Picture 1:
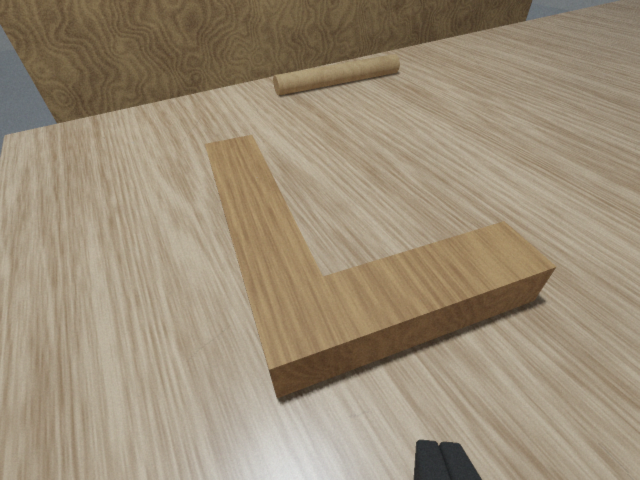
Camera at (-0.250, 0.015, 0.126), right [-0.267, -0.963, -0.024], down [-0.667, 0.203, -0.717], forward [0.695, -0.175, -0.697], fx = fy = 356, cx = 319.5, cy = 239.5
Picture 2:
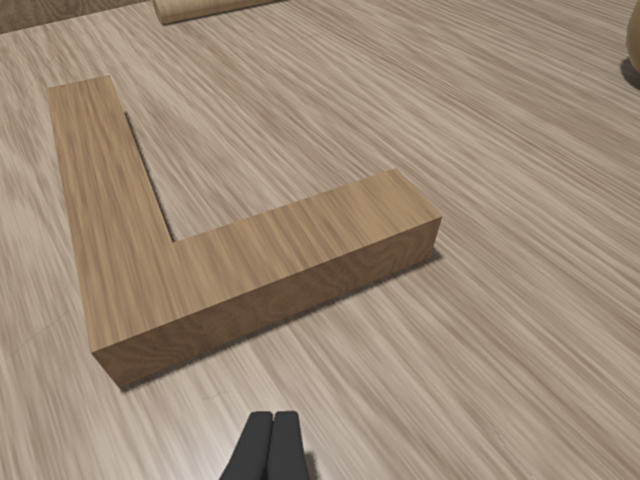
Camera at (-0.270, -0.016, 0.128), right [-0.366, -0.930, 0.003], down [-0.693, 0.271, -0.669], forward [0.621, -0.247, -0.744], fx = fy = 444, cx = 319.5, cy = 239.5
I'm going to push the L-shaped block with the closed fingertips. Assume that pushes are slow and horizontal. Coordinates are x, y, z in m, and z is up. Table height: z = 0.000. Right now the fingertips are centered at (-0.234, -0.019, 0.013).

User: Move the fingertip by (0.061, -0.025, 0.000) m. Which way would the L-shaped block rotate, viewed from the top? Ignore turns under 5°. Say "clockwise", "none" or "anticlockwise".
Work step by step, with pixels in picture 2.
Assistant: The push goes from (275, 450) to (289, 247).
In picture 2, it goes mostly up.
The center of mass is at (179, 213). Projected to the push's height, it's at (178, 208).
The push's line passes right of the center of mass.
Pushing up, right of the center of mass, turns it counterclockwise.
Answer: anticlockwise

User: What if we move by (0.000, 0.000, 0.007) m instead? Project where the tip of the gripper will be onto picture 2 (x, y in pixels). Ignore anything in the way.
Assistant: (272, 441)
